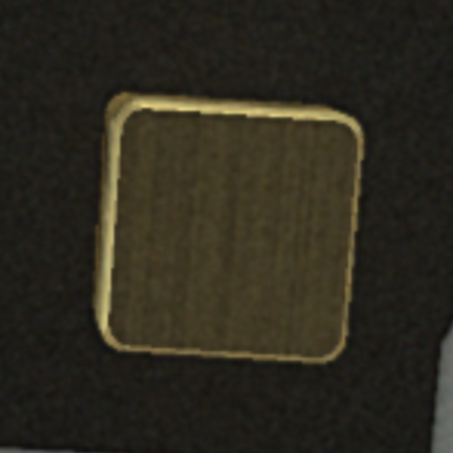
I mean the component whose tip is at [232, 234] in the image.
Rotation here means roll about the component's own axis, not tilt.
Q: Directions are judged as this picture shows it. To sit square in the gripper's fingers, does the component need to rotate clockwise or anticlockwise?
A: Clockwise

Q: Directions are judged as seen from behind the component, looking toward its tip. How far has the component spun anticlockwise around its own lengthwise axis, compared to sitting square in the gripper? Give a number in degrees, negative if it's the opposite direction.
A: -12

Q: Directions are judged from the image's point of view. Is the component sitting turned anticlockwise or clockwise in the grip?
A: Anticlockwise
